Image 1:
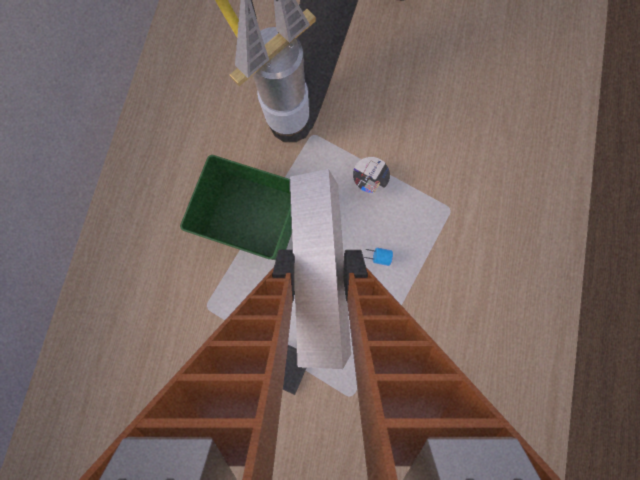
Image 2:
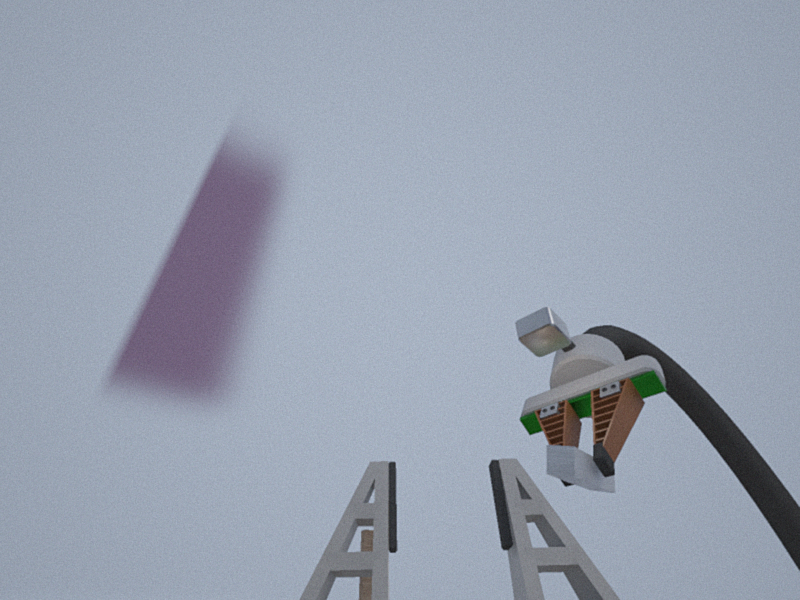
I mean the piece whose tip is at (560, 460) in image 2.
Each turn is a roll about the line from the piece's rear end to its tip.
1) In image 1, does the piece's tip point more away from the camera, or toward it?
Away
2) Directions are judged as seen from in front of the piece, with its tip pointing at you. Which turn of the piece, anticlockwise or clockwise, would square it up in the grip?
Anticlockwise
